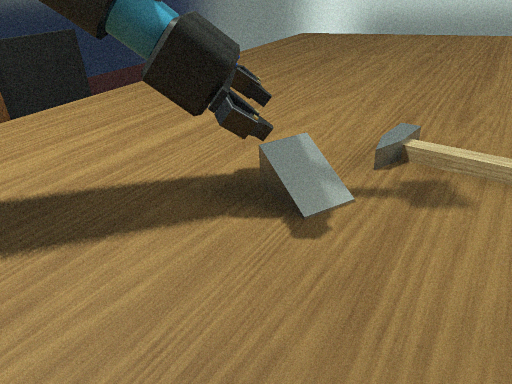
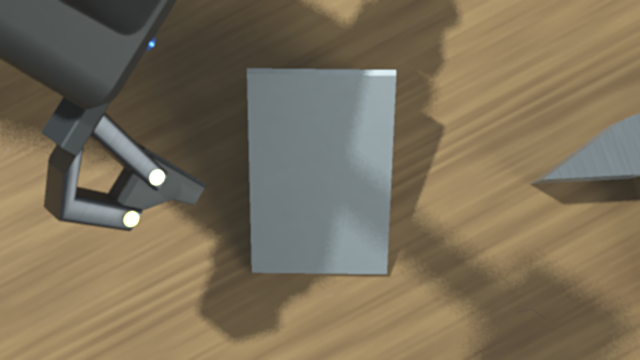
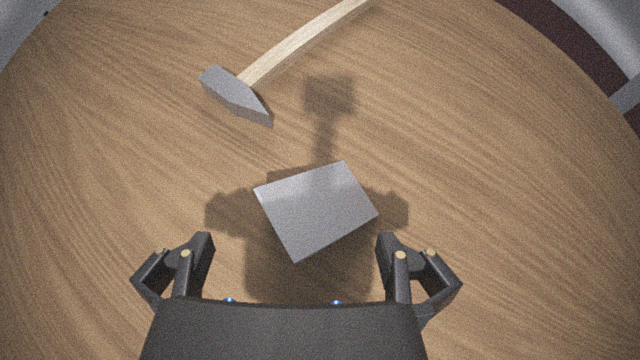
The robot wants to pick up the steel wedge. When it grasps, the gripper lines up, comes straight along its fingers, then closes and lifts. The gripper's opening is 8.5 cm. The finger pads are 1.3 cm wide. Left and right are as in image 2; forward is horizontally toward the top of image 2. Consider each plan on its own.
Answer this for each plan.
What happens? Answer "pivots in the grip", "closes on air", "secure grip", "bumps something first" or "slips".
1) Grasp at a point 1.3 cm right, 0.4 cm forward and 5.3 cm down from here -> bumps something first
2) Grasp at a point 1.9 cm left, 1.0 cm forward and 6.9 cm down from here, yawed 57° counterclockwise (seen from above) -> bumps something first
